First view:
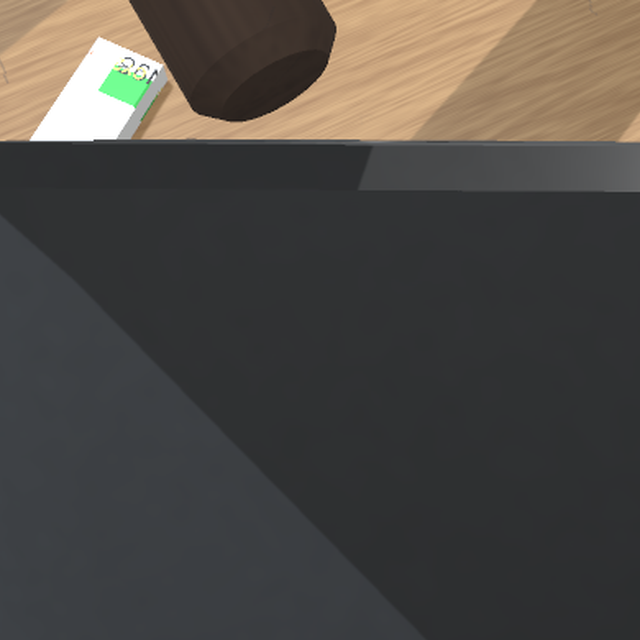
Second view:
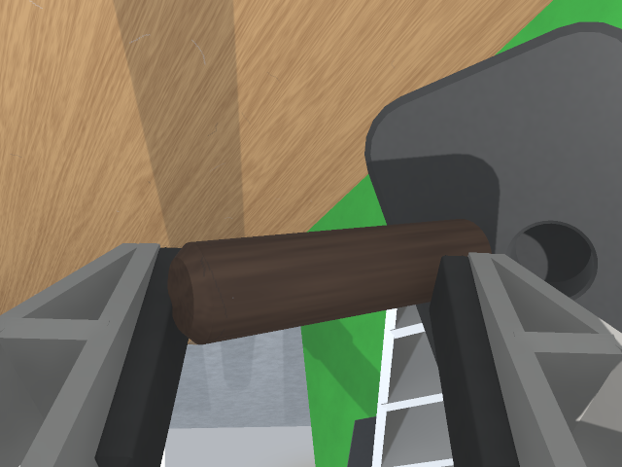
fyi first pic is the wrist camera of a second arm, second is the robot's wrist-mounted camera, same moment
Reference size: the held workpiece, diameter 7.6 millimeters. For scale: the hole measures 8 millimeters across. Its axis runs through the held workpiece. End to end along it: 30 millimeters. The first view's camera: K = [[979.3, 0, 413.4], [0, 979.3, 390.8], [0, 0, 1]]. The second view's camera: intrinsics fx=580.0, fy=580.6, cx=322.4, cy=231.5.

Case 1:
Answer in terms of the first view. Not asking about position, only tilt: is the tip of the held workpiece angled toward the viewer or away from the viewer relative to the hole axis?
toward
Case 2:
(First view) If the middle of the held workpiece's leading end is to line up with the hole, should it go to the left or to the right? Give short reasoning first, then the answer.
Tip at [275, 87], hole at [425, 141]
Gap along the axis ≈ 2.4 mm
Pushed straight in, it lands at [277, 140]
Its miss has a component of 148.3 px to the left
Scale that way ≈ 22.41 px/mm
Offset = 148.3 / 22.41 = 6.6 mm
So: right
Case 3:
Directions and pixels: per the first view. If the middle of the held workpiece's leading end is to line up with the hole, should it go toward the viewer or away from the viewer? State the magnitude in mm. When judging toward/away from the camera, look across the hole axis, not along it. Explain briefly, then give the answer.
The first view: tip at [275, 87], hole at [425, 141]
The second view: tip at [469, 255], hole at [550, 263]
Let g be the gap along the axis, d the offset away from the first view's camera, and s the offset to the right in the first view
s ≈ -6.6 mm
In the first view it looks 2.4 mm out along the axis: 1.0 g = 2.4
In the second view it looks 0.6 mm out along the axis: 0.22 g - 0.84 d - 0.49 s = 0.6
Solving: g = 2.4 mm, d = 3.8 mm
So: 3.8 mm toward
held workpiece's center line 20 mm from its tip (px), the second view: [300, 278]
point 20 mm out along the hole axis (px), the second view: [539, 325]
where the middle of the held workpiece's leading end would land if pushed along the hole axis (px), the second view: [473, 251]
